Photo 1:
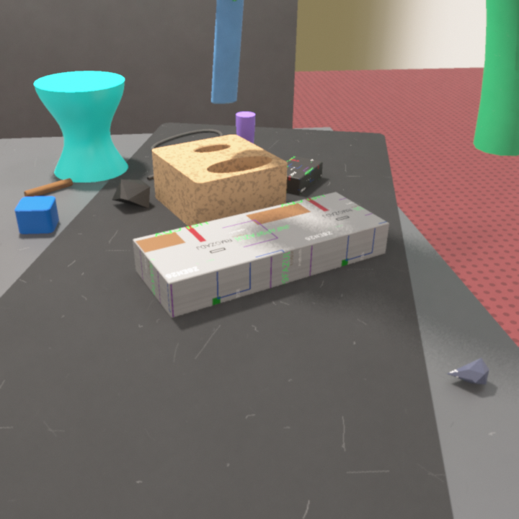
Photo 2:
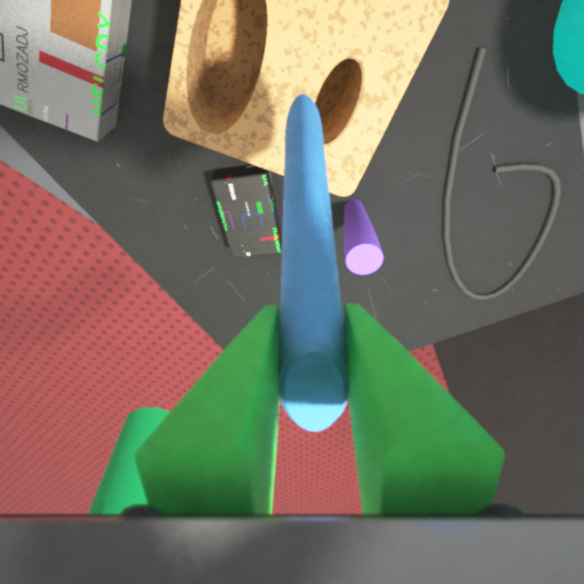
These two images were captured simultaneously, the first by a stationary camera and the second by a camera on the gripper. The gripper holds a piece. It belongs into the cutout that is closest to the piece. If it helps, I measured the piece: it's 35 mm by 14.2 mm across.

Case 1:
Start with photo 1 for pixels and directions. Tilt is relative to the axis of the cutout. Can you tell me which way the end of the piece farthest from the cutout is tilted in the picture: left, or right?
Right

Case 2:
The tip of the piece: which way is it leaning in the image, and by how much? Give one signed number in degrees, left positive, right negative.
5°

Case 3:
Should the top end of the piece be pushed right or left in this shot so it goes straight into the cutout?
Left.

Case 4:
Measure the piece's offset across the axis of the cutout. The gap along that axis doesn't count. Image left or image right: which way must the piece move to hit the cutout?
Image left

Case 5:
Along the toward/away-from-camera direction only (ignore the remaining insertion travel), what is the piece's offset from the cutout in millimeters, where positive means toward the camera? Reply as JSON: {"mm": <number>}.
{"mm": 9.3}

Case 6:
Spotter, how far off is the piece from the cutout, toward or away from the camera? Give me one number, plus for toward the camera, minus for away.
+9.3 mm

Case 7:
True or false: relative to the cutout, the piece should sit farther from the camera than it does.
True

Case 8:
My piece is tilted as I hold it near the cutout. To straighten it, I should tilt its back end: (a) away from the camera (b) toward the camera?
b
